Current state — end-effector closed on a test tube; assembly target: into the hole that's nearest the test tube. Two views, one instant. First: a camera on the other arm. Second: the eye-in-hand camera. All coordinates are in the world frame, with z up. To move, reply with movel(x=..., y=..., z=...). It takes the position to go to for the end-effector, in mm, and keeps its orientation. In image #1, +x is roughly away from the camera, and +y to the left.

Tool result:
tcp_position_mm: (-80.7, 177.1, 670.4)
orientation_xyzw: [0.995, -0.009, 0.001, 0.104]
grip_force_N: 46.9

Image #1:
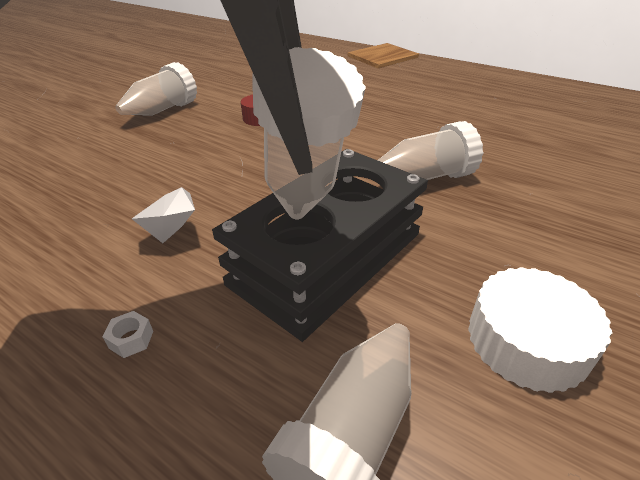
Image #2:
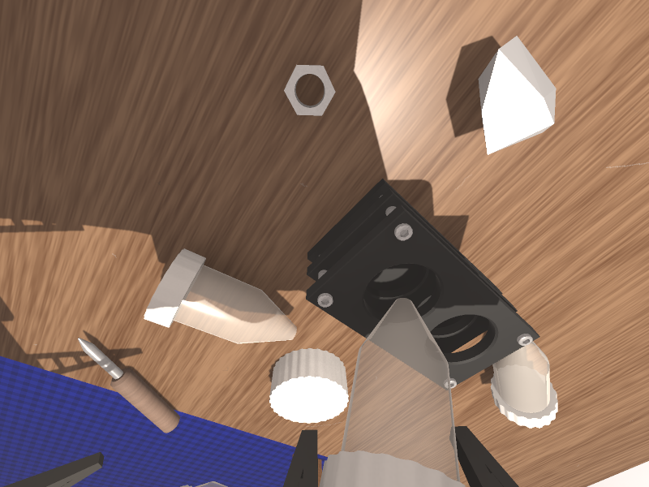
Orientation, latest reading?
[0.995, -0.009, 0.001, 0.104]

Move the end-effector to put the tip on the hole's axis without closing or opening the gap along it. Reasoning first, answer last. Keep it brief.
Now at (-80.7, 177.1, 670.4)
Move by (1.1, -0.7, 0.0)
x: -80.7 + 1.1 = -79.6
y: 177.1 - 0.7 = 176.4
z: 670.4 + 0.0 = 670.4
=> movel(x=-79.6, y=176.4, z=670.4)
